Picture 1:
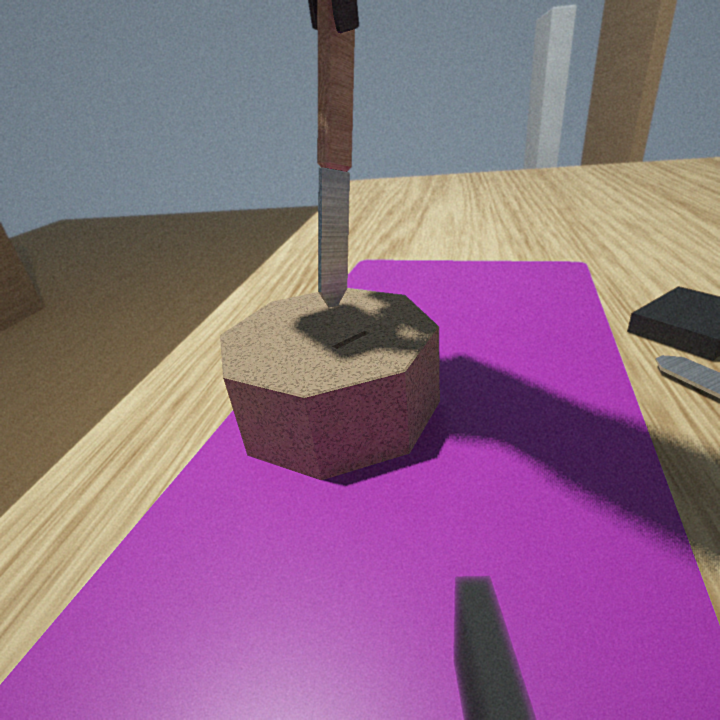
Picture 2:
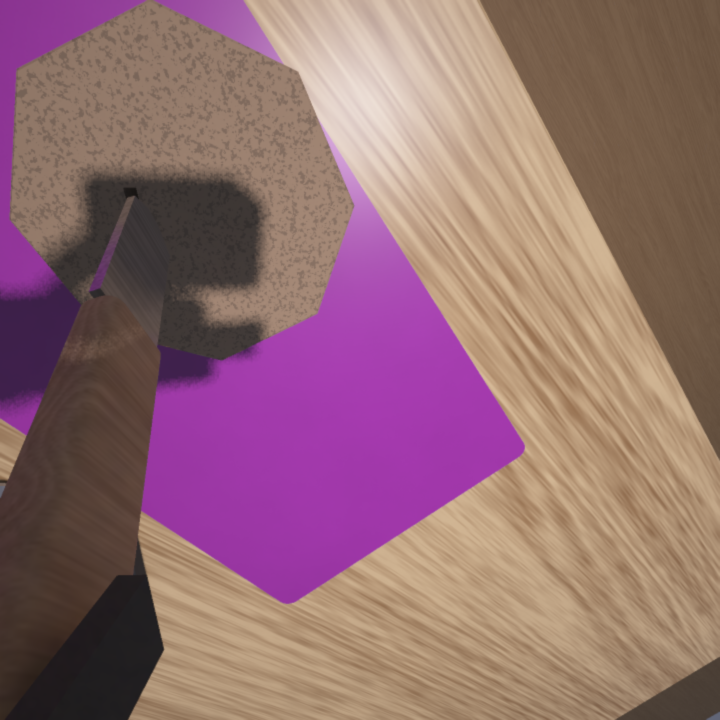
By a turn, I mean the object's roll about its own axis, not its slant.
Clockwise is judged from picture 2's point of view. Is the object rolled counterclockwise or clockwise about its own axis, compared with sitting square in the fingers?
Counterclockwise
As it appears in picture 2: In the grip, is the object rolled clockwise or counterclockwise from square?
Counterclockwise
